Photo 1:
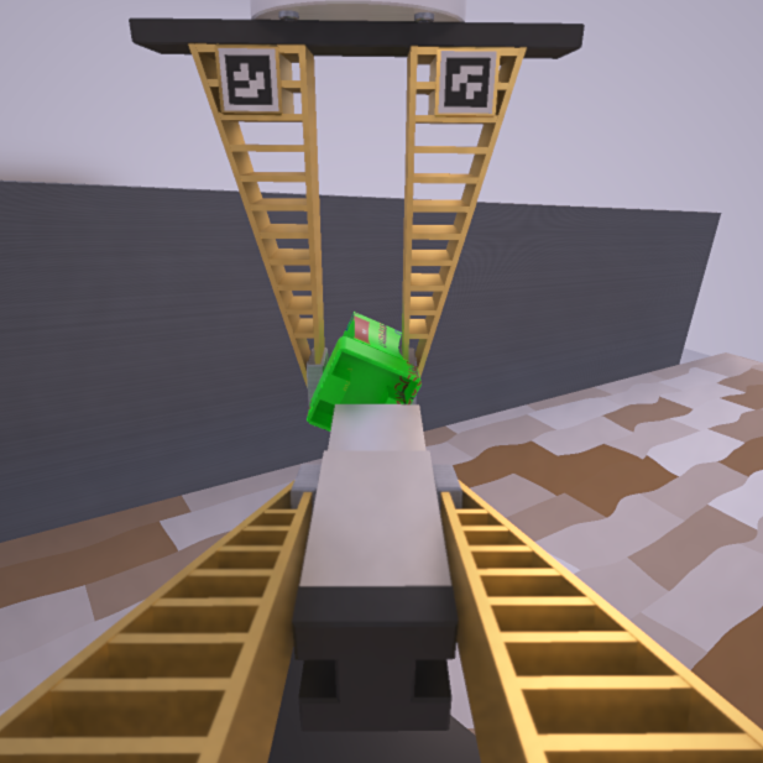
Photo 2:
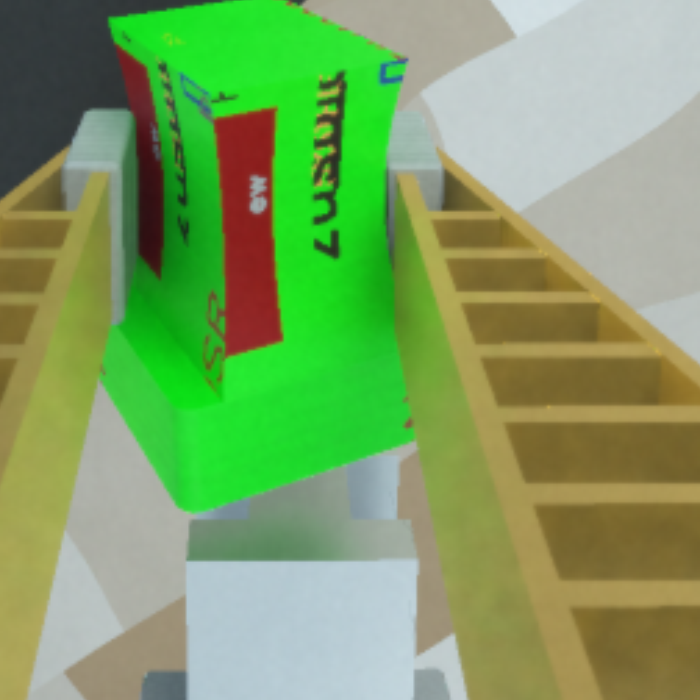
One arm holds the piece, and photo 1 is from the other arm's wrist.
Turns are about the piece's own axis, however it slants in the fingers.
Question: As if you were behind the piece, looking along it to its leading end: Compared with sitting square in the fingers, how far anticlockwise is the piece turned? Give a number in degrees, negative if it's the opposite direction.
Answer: +25
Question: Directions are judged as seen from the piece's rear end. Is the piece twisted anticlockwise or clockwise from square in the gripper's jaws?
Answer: Anticlockwise
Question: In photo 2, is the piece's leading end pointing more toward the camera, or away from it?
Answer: Away
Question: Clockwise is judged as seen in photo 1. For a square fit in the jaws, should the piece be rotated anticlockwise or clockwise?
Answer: Anticlockwise
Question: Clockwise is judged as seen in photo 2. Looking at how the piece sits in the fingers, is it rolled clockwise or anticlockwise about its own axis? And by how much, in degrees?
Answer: Anticlockwise, 25°
